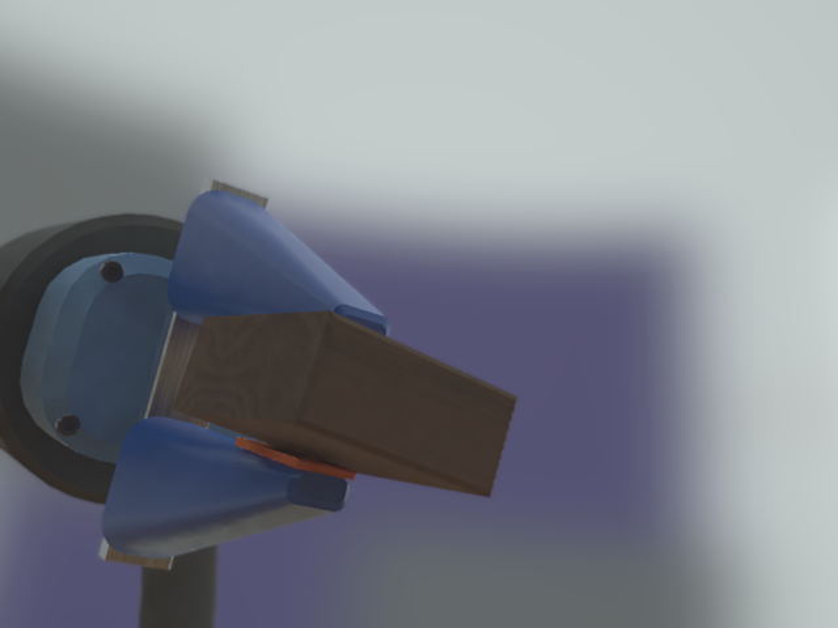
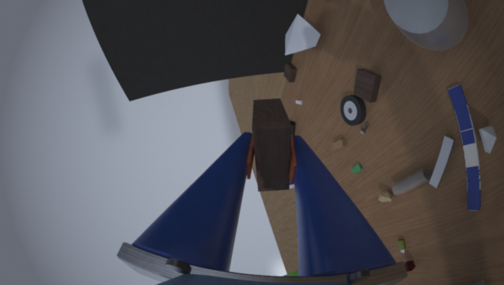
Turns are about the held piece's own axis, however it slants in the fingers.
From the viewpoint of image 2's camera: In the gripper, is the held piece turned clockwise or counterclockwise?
counterclockwise
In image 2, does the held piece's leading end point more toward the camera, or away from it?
away
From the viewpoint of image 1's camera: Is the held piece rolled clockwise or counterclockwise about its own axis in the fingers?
clockwise
